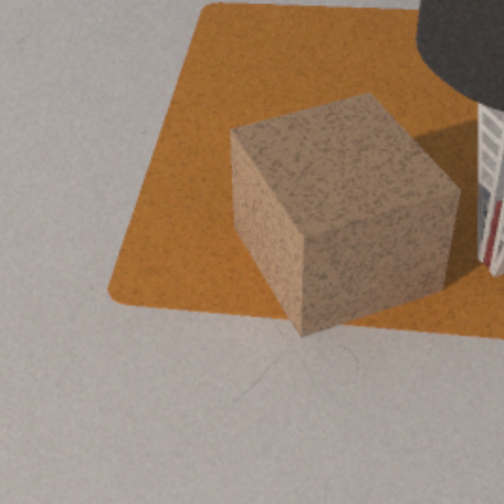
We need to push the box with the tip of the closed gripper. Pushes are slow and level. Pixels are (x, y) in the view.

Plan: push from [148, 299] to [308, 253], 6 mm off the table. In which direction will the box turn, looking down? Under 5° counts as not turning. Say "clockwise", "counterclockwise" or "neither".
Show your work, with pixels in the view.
In the view, it goes mostly right.
The center of mass is at [336, 210]. Projected to the push's height, it's at [334, 246].
The push's line passes through the center of mass.
Pushing right, through the center of mass, slides it with almost no turn.
Answer: neither
